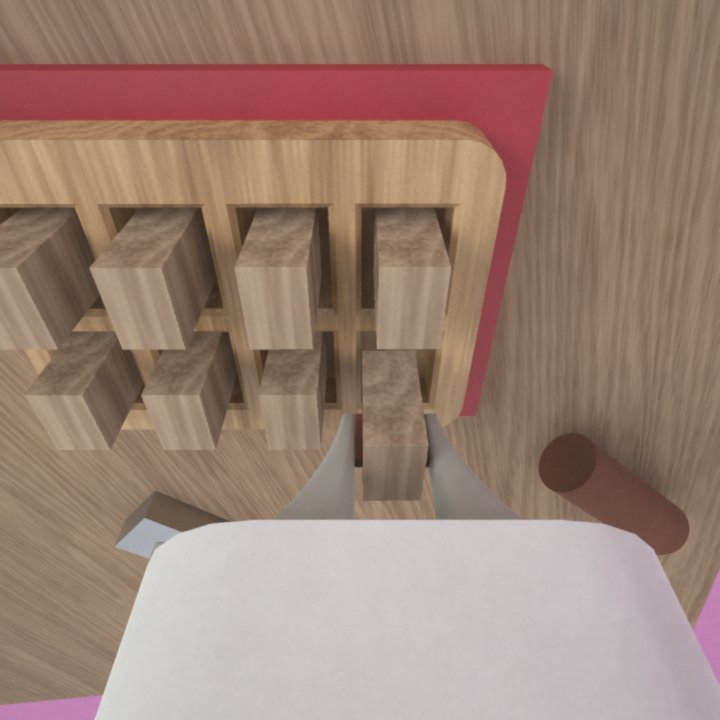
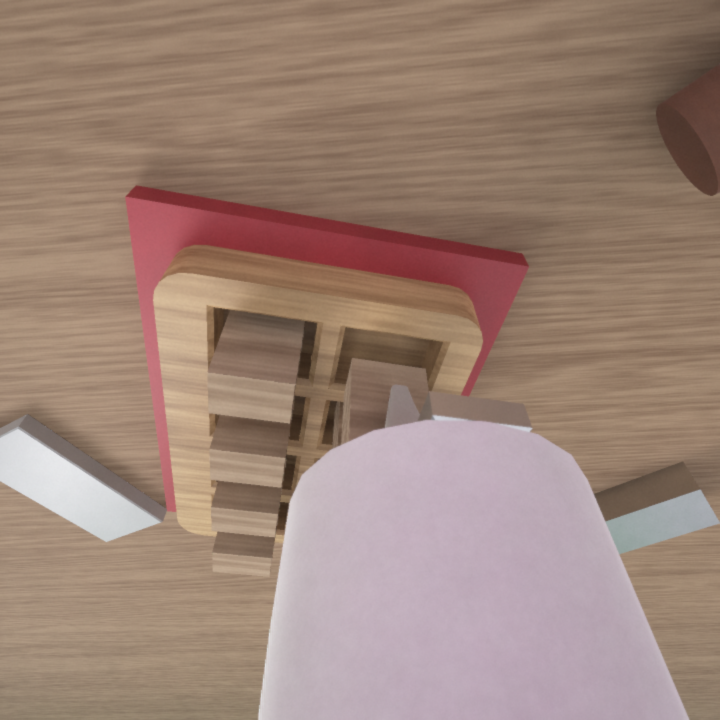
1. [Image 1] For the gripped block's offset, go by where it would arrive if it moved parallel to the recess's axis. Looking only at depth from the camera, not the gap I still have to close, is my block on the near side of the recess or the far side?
It's on the near side.
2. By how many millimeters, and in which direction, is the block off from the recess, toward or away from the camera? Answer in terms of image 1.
0.7 mm toward the camera
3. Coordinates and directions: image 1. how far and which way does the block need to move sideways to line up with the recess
3.5 mm right
